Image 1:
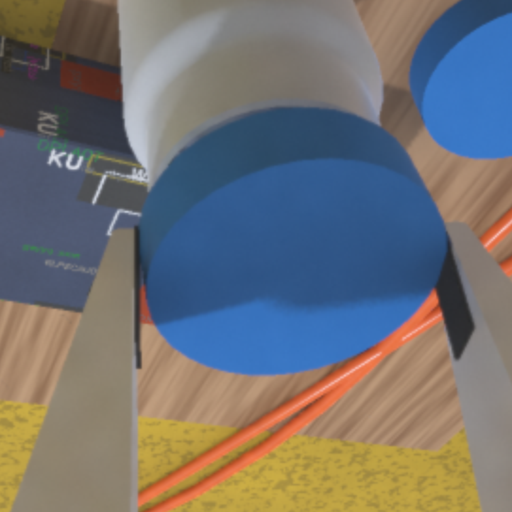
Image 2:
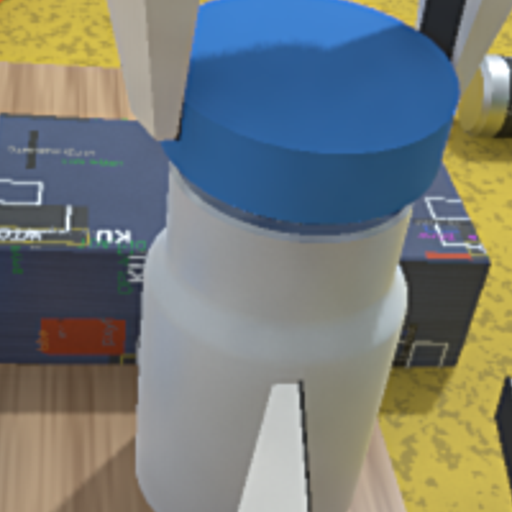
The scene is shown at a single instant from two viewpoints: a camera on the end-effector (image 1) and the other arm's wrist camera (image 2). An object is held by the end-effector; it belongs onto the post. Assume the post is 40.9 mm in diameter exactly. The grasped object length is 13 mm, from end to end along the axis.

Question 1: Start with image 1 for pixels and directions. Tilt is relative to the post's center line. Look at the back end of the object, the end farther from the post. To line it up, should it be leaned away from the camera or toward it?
Away
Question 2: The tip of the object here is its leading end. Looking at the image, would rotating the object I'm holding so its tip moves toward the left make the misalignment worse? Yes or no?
Yes
